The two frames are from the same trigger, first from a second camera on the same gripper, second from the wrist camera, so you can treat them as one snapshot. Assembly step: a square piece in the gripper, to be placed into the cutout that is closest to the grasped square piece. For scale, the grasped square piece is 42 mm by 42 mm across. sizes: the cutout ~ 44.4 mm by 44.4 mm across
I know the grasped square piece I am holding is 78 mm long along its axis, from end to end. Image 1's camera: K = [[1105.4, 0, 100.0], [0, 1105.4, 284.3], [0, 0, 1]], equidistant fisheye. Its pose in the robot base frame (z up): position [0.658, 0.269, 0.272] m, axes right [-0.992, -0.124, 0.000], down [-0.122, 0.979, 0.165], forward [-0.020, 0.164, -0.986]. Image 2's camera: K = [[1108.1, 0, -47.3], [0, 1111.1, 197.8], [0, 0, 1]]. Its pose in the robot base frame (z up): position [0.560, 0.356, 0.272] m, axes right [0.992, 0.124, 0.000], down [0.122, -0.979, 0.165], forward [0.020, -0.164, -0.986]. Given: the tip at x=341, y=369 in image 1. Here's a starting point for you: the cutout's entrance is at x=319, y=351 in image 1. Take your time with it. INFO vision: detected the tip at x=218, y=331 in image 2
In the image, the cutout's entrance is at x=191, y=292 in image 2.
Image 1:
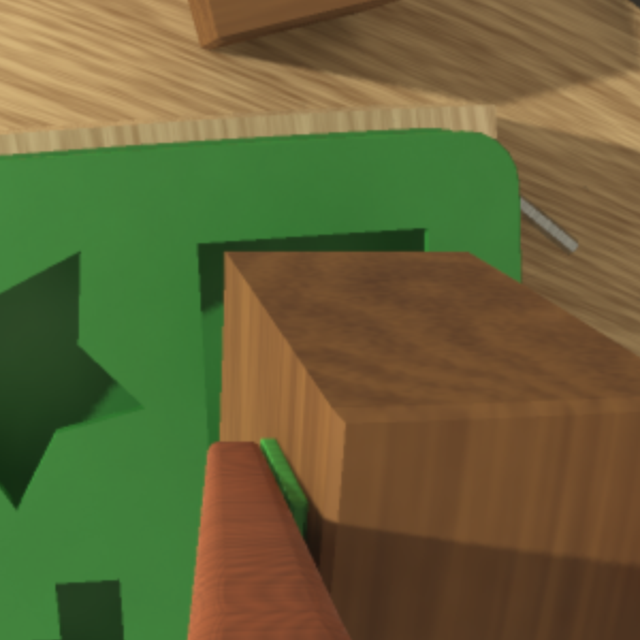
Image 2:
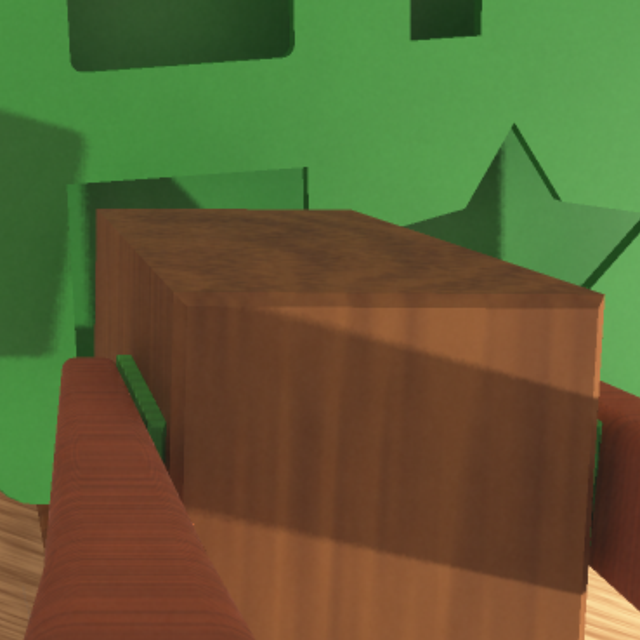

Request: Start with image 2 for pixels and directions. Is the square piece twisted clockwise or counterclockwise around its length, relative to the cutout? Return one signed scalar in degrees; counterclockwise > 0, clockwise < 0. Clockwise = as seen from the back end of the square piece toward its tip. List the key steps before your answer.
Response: Across its tip, its midline runs from x=101, y=331 to x=336, y=332
Matched to the cutout, that would run from x=101, y=339 to x=336, y=324
So it's rolled about 4° clockwise
Answer: -4

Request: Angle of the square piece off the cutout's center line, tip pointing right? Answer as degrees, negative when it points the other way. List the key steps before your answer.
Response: Tip at x=218, y=331
50 mm back along its center line: x=302, y=420
If it were straight, that would be at x=313, y=446
The difference has a component of 11.5 px left
At about 8.03 px/mm, that's 11.5 / 8.03 = 1.4 mm
Its back end leans asin(1.4 / 50) = 2° that way, so its tip points right
Answer: 2

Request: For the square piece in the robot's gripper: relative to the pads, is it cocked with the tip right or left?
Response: Right

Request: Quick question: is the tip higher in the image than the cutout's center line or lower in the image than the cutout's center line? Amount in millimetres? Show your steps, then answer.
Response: Tip at x=218, y=331, cutout at x=191, y=292
Gap along the axis ≈ 20.7 mm
Pushed straight in, it lands at x=192, y=300
Its miss has a component of 7.6 px toward the bottom of the picture
Scale that way ≈ 5.2 px/mm
Offset = 7.6 / 5.2 = 1.5 mm
Answer: Lower, 1.5 mm

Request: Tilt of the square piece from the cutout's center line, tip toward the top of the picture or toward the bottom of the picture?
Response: Down

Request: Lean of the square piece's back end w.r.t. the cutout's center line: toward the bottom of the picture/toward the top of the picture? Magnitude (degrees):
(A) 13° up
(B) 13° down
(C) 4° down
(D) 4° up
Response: D
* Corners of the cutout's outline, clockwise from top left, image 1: x=197, y=243, x=428, y=227, x=431, y=451, x=209, y=471
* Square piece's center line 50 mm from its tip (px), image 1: x=430, y=486
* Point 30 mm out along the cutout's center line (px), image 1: x=354, y=392
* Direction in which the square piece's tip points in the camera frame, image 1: [-0.03, -0.23, 0.97]
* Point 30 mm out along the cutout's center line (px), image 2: x=231, y=339
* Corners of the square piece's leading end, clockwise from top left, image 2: x=102, y=214, x=340, y=215, x=332, y=447, x=99, y=444
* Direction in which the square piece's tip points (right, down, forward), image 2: [0.03, -0.10, 0.99]
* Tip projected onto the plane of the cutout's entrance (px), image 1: x=318, y=343
